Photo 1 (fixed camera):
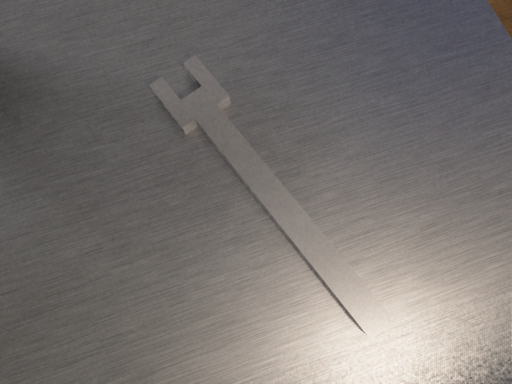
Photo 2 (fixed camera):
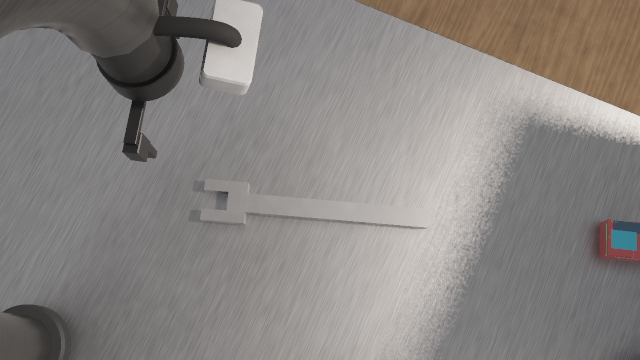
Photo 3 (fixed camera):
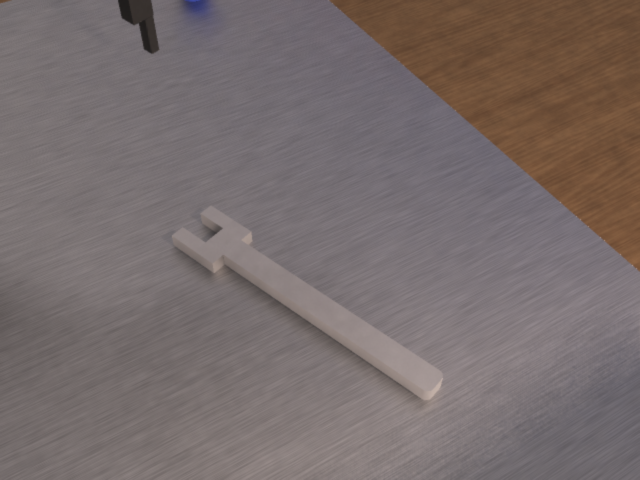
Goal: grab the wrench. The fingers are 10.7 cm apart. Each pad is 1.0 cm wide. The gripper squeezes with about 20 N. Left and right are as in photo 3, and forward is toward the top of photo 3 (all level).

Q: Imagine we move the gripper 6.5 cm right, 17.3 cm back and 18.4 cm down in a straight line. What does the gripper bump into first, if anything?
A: The table
